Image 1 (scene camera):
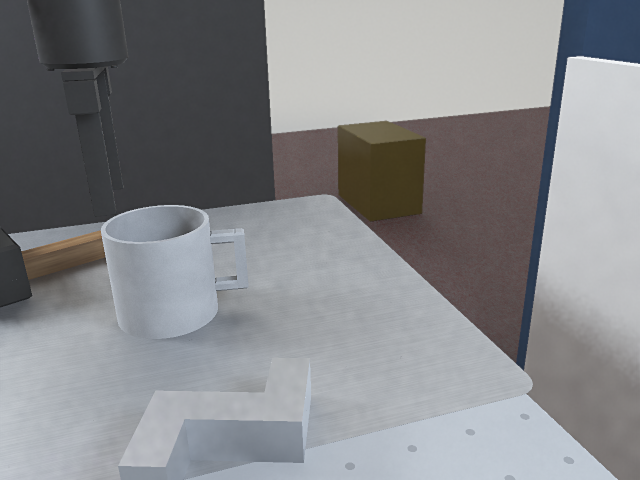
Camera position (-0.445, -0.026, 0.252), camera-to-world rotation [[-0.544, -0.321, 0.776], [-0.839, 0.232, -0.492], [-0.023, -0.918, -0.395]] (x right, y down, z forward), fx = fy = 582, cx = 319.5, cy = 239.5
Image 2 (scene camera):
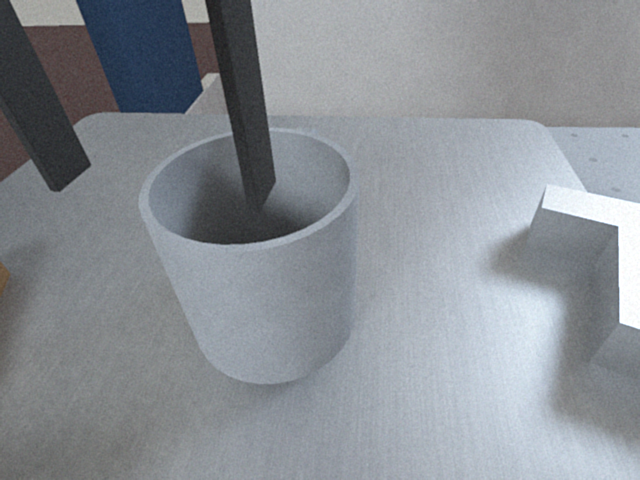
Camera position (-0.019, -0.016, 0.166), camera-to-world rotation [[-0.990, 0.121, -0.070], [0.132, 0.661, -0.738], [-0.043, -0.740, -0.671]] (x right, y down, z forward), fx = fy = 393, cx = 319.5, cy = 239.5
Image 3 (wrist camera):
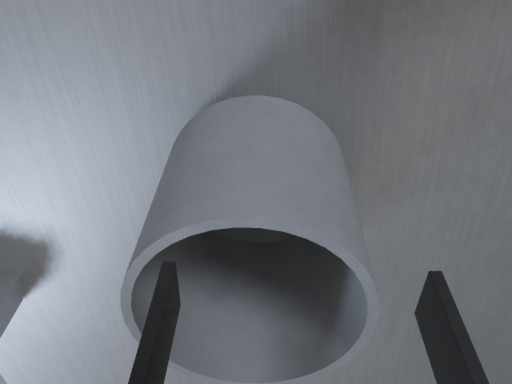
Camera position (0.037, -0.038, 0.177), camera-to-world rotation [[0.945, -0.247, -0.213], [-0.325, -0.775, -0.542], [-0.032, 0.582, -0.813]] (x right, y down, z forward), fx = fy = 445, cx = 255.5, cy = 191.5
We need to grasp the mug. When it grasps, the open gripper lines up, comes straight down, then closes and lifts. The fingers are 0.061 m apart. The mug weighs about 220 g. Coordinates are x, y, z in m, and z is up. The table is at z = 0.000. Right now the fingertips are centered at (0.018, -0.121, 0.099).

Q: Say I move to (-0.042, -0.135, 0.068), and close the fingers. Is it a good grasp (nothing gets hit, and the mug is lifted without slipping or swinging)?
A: Yes

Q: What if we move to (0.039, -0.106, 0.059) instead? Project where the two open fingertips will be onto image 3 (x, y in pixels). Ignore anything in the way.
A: (246, 133) and (451, 139)

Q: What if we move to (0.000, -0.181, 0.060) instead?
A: (216, 315) and (366, 320)

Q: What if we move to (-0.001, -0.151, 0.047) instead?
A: (188, 242) and (343, 247)

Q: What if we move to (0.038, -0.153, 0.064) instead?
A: (288, 255) and (465, 262)
